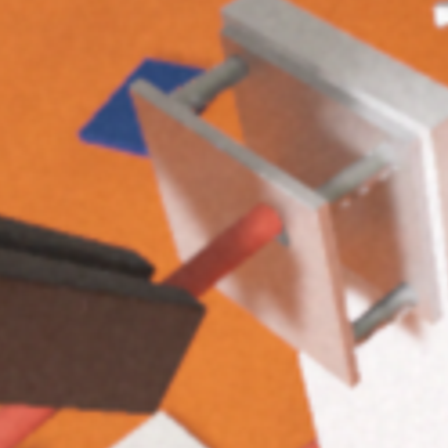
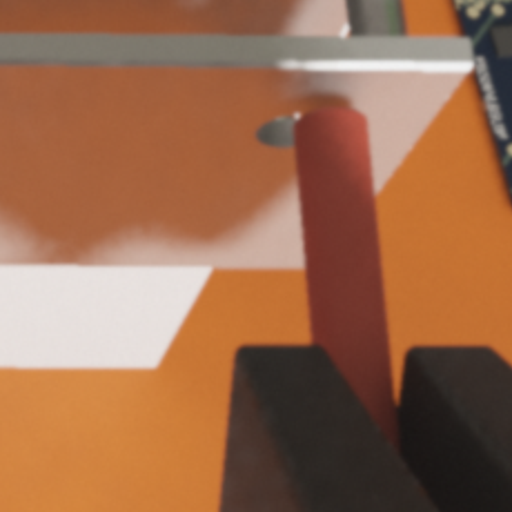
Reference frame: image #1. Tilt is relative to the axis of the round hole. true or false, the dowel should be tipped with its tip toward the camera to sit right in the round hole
false
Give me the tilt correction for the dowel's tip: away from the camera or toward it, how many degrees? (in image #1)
Away from the camera, 4°
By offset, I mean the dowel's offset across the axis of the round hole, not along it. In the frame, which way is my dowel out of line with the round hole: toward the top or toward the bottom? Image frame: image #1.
top
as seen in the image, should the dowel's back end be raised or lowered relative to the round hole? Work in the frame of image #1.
it should be raised.
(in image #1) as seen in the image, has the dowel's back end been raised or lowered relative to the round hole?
it's been lowered.
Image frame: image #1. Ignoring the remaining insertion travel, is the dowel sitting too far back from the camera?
No.
